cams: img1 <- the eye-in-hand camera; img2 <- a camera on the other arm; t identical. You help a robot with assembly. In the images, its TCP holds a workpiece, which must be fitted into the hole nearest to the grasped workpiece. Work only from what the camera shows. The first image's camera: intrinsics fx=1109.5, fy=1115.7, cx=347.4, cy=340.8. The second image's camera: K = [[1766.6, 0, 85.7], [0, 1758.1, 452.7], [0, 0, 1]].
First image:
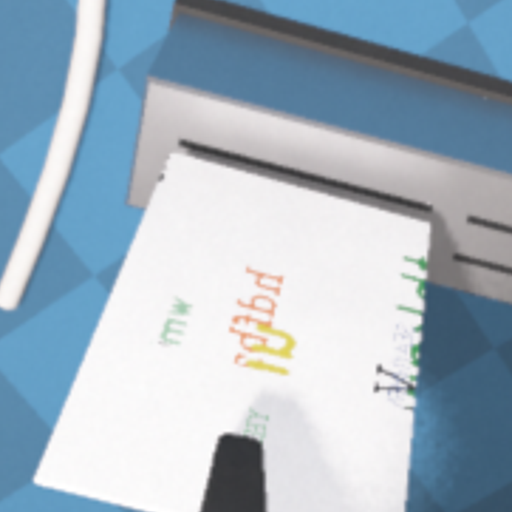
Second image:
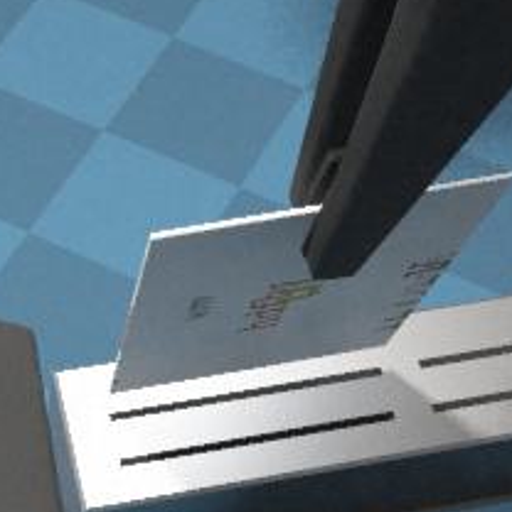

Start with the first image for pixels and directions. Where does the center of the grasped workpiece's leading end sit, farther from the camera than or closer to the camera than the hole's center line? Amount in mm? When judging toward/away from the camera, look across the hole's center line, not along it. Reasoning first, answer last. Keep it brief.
The first image: tip at (301, 189), hole at (307, 176)
The second image: tip at (247, 368), hole at (246, 394)
Let g be the gap along the axis, d the offset away from the first image's camera, and s the offset to the right in the first image
s ≈ -0.6 mm
In the first image it looks 2.8 mm out along the axis: 0.45 g + 0.89 d = 2.8
In the second image it looks 4.7 mm out along the axis: 0.41 g - 0.73 d + 0.54 s = 4.7
Solving: g = 9.4 mm, d = -1.6 mm
=> Closer, 1.6 mm

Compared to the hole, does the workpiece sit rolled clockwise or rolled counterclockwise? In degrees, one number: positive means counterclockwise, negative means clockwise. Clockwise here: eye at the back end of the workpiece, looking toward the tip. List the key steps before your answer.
Across its tip, its midline runs from (177, 154) to (422, 223)
Matched to the hole, that would run from (177, 154) to (422, 223)
So it's rolled about 0°
=> 0

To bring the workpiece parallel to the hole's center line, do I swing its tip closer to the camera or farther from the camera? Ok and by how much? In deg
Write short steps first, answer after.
If it were straight, the workpiece would be seen about 28° from end-on
It's seen about 35° from end-on
Its back end leans 35 - 28 = 7° farther from the camera, so its tip points closer to the camera
=> Farther, 7 degrees

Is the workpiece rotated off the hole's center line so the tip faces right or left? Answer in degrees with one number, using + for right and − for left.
2
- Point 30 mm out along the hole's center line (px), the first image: (294, 248)
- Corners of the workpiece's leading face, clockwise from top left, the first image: (178, 153), (423, 221), (422, 224), (177, 156)
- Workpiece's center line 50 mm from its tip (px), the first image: (260, 357)
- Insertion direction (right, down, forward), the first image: [0.05, -0.57, 0.82]
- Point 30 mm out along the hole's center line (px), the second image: (270, 329)
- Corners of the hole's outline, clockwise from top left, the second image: (110, 412), (377, 367), (380, 375), (112, 421)
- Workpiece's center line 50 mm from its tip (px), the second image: (292, 284)
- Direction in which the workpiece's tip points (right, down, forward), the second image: [-0.06, 0.23, 0.97]
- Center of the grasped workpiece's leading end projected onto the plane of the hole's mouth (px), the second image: (240, 387)
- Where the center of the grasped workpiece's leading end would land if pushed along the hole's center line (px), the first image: (305, 168)
